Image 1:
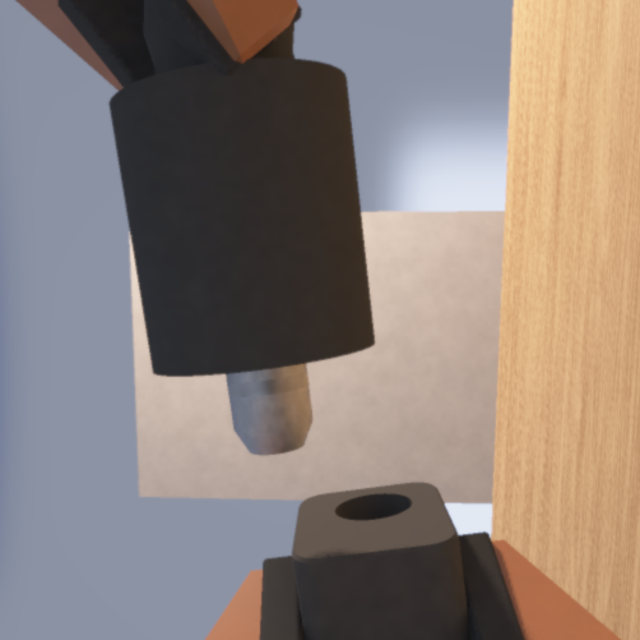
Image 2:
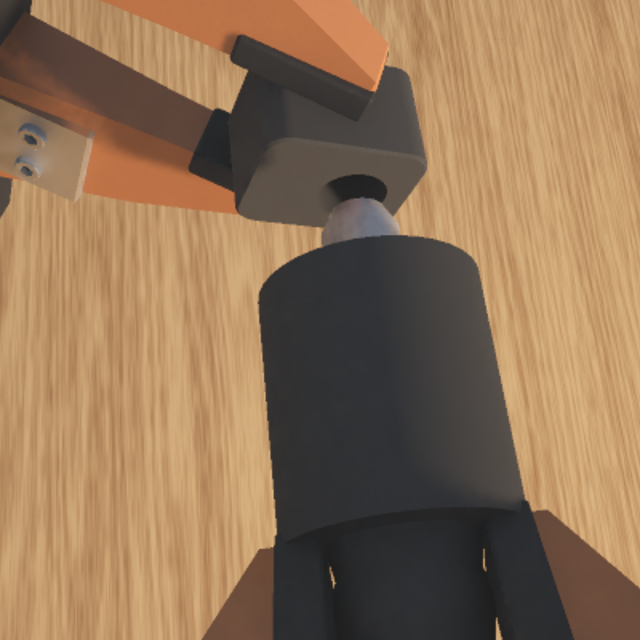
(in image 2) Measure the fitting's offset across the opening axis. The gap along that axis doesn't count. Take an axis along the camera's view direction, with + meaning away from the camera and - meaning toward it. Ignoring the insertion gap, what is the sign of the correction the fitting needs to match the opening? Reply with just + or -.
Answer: +
